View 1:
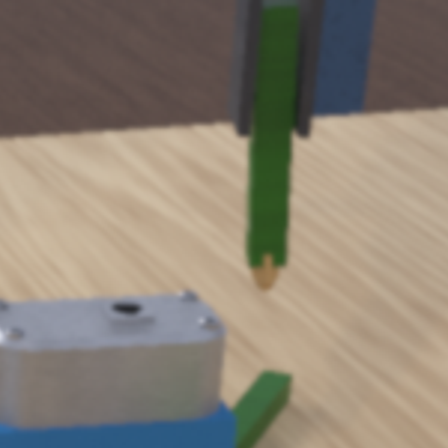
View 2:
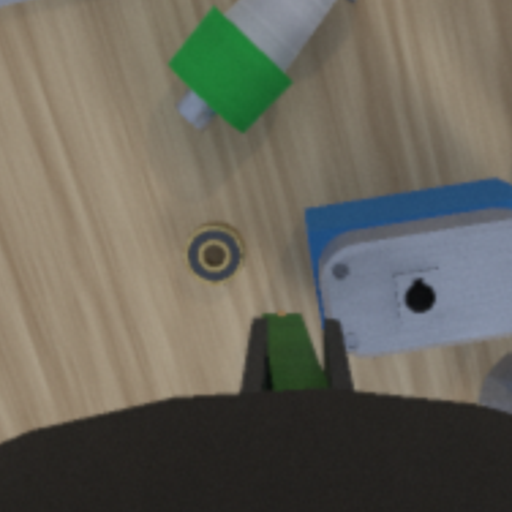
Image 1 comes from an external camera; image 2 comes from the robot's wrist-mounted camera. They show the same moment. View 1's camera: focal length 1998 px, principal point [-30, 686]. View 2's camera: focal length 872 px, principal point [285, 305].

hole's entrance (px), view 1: [127, 308]
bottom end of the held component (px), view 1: [264, 288]
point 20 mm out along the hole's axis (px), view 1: [132, 228]
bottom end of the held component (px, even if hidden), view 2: [279, 325]
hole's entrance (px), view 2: [420, 298]
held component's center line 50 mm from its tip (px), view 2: [293, 383]
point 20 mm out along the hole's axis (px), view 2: [432, 319]
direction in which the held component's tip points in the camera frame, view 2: [-0.06, -0.20, 0.98]
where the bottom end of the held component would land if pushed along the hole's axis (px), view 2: [279, 321]
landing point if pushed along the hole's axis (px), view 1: [263, 300]

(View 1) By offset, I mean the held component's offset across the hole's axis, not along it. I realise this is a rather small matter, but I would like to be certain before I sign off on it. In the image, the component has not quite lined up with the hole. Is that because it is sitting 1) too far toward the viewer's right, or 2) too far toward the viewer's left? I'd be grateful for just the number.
1

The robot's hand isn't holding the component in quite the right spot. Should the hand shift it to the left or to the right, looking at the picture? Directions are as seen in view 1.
It should shift it to the left.

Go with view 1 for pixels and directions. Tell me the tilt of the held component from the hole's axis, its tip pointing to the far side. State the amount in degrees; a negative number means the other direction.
3

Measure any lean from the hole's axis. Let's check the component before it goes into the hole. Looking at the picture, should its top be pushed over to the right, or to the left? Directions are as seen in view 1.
Right

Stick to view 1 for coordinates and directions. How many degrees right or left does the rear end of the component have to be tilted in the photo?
3° right.

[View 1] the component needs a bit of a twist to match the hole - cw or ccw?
ccw

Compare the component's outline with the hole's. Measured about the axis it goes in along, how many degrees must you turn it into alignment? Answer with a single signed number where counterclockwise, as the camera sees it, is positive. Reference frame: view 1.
+10 degrees

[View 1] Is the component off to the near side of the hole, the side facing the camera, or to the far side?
far

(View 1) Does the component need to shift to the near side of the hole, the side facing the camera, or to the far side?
near

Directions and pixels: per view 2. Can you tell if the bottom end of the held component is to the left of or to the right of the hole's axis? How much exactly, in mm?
left, 34 mm

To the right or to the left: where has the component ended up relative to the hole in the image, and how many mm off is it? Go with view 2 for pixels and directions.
To the left, 34 mm

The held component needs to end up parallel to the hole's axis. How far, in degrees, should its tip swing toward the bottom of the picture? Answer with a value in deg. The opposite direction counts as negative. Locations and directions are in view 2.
-3

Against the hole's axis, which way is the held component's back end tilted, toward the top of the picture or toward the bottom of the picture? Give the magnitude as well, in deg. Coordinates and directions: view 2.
up, 3°
